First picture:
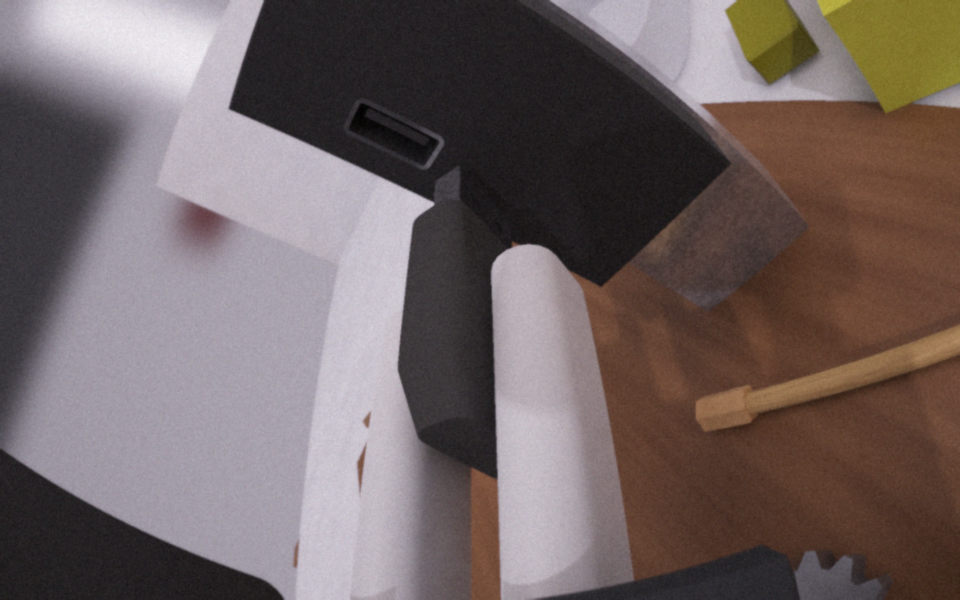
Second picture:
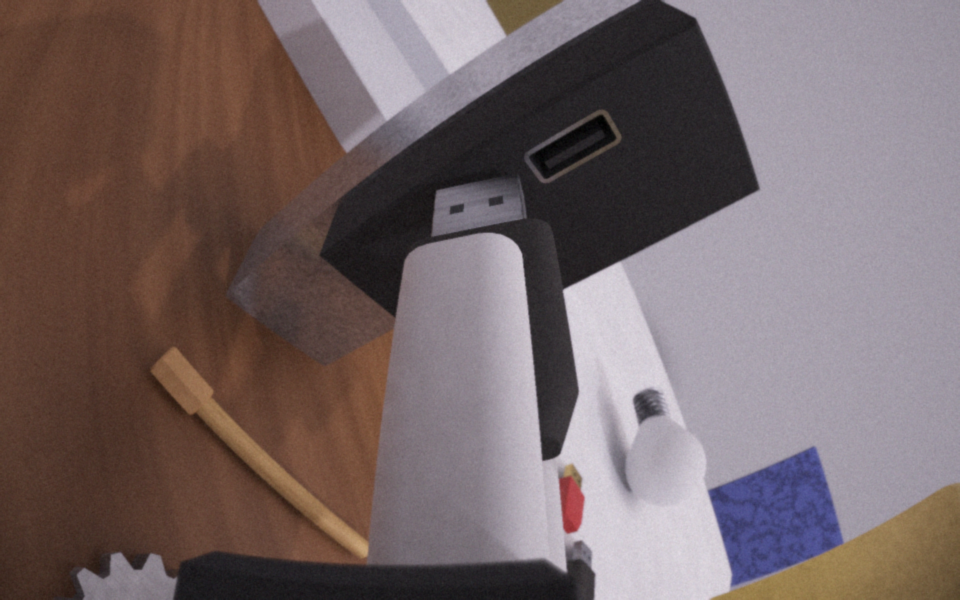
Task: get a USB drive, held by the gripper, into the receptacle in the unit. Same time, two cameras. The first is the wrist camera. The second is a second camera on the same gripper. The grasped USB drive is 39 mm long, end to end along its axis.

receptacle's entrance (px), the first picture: x=393, y=134
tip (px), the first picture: x=473, y=200
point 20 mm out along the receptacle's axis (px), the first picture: x=362, y=219
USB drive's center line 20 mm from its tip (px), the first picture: x=477, y=299
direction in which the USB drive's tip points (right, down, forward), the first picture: [-0.04, -0.71, 0.70]
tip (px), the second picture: x=480, y=193
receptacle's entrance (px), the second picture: x=572, y=147
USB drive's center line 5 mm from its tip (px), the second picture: x=480, y=214
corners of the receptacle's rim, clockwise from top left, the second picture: x=527, y=156, x=602, y=112, x=617, y=139, x=545, y=180
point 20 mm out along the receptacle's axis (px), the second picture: x=604, y=230
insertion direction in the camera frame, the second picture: [-0.02, -0.70, 0.71]
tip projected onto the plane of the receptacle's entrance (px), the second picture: x=479, y=185
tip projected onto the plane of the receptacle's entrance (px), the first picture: x=473, y=191
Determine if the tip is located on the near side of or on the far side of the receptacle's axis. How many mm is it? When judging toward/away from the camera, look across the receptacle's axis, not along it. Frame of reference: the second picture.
3.4 mm to the far side
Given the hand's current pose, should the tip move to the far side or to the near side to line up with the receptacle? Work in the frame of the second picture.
near side
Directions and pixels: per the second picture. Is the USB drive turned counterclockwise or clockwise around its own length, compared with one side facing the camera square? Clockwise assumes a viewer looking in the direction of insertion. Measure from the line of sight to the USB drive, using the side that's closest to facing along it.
counterclockwise
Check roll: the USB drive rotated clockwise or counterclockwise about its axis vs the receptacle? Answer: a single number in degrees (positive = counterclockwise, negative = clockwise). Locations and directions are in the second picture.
-22
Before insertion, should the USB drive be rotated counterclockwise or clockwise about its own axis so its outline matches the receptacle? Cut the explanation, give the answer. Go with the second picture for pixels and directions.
counterclockwise
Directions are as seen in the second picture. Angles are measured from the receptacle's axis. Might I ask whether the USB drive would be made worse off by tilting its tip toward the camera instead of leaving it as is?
Yes
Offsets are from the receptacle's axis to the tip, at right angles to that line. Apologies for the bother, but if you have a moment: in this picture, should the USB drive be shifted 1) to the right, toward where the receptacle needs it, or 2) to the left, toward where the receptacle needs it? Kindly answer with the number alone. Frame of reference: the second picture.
1
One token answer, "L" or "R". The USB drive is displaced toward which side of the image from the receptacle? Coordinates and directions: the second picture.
L
